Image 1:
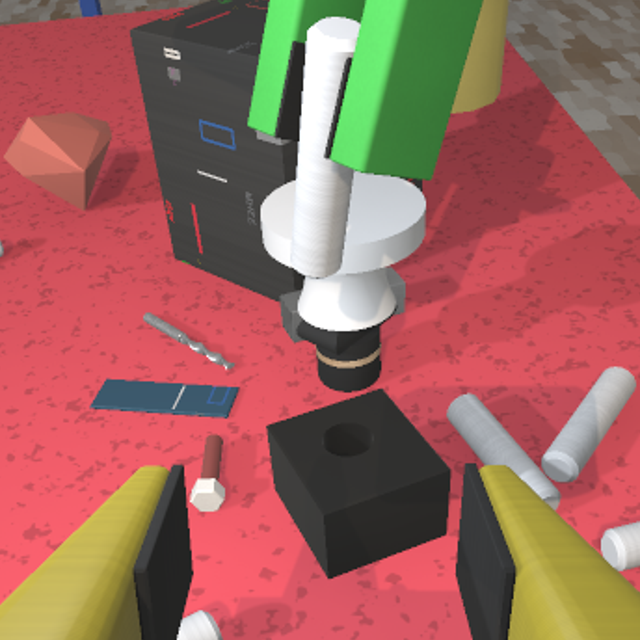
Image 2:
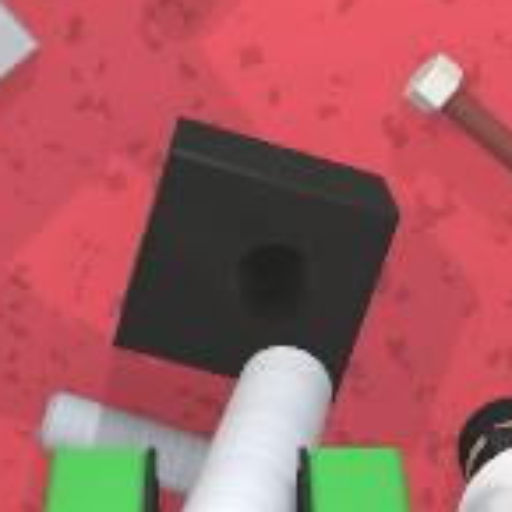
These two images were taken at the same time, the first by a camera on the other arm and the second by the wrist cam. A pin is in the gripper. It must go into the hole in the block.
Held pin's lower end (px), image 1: [315, 266]
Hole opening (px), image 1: [347, 439]
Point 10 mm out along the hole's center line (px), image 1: [346, 413]
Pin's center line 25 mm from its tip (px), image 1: [325, 173]
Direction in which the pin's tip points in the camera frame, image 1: [-0.08, 0.60, 0.80]
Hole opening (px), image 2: [273, 283]
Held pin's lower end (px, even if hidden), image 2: [287, 384]
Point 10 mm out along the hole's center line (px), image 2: [275, 303]
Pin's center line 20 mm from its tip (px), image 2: [261, 457]
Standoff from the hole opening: 0.0615 m
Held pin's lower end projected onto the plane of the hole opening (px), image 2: [271, 241]
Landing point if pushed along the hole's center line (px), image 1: [328, 452]
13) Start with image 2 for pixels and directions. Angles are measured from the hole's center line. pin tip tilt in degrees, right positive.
12
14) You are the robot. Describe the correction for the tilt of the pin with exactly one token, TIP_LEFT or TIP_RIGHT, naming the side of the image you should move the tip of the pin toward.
TIP_LEFT
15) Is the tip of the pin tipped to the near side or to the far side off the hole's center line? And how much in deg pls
0°
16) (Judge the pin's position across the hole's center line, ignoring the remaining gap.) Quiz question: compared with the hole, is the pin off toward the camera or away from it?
Toward it
